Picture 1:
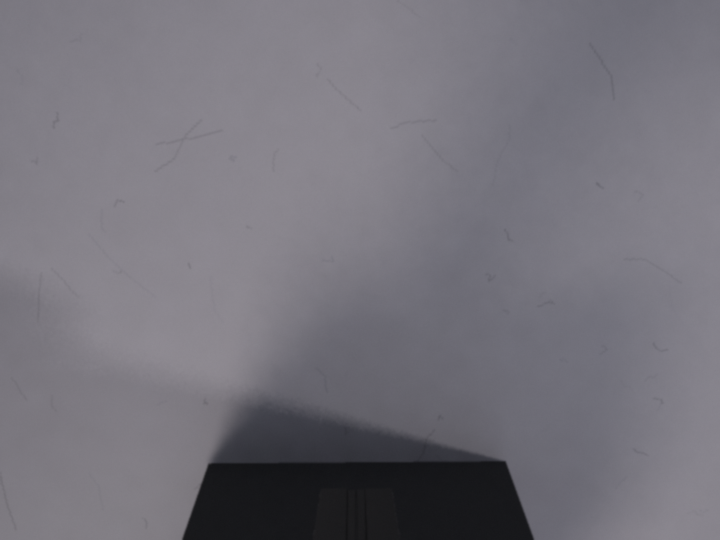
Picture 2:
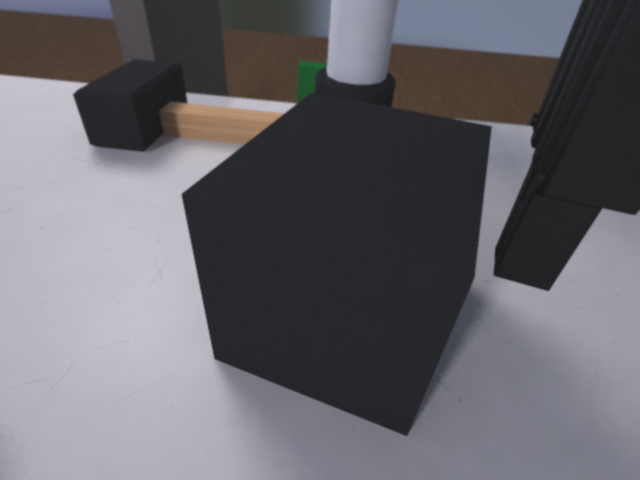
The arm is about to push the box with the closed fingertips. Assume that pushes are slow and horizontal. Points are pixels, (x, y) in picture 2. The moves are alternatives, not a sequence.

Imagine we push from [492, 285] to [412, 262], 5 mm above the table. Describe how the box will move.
It slides, and turns counterclockwise by about 15° (seen from above).

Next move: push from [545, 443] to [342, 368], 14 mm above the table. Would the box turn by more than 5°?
Yes.

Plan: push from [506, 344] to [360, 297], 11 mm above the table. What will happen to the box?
It slides along with almost no turn.
